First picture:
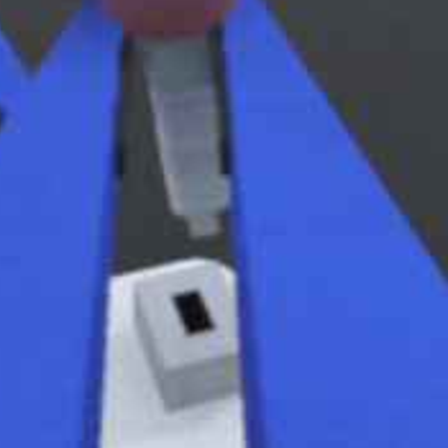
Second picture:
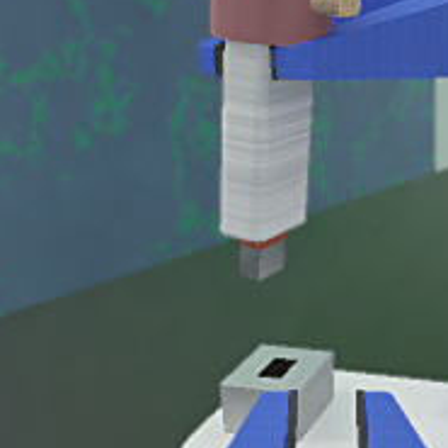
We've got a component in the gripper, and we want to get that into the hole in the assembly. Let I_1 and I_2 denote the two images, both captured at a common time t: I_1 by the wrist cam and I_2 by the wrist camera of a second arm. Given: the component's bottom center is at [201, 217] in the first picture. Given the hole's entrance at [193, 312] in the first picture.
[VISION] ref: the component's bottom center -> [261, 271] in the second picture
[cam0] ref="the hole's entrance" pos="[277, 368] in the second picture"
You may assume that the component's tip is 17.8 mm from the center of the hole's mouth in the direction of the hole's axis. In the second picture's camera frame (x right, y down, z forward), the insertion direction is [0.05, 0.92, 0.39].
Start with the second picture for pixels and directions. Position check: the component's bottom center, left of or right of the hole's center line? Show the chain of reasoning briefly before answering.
Bottom at [261, 271], hole at [277, 368]
Gap along the axis ≈ 17.8 mm
Pushed straight in, it lands at [269, 368]
Its miss has a component of 8.6 px left
Scale that way ≈ 5.72 px/mm
Offset = 8.6 / 5.72 = 1.5 mm
Answer: left
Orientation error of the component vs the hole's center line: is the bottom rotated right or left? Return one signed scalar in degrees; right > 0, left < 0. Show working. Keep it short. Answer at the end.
Bottom at [261, 271]
30 mm back along its center line: [269, 89]
If it were straight, that would be at [247, 87]
The difference has a component of 21.3 px right
At about 6.46 px/mm, that's 21.3 / 6.46 = 3.3 mm
Its upper end leans asin(3.3 / 30) = 6° that way, so its bottom points left
Answer: -6
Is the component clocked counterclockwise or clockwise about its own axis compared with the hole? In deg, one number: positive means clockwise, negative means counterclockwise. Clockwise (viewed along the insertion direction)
10
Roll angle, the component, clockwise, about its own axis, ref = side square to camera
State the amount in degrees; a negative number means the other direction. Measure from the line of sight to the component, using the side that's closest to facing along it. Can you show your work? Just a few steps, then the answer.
Across its bottom, its midline runs from [252, 268] to [271, 274]
Square to the camera, that would run from [250, 271] to [273, 272]
So it's rolled about 33° clockwise
Answer: 33
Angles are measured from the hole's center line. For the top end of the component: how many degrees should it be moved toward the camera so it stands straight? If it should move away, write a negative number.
-3°
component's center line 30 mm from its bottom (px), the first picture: [177, 47]
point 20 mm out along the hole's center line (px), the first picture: [194, 210]
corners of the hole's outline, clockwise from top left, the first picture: [170, 295], [198, 288], [216, 329], [187, 337]
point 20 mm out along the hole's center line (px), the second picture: [269, 258]
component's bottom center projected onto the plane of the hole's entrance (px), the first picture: [200, 306]
